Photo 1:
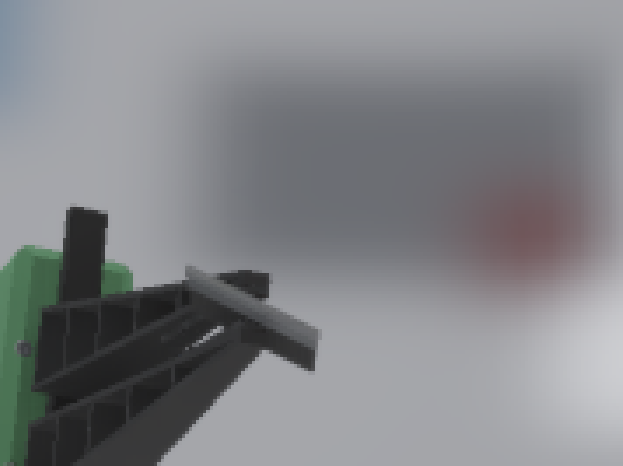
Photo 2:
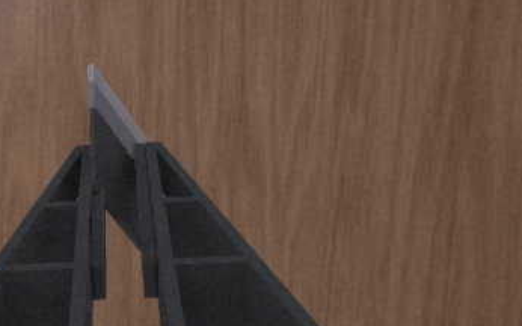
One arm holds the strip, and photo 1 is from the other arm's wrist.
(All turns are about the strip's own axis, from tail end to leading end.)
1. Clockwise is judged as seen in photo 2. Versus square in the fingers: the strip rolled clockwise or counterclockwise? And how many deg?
counterclockwise, 24.9°
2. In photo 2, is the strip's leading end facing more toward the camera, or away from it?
away
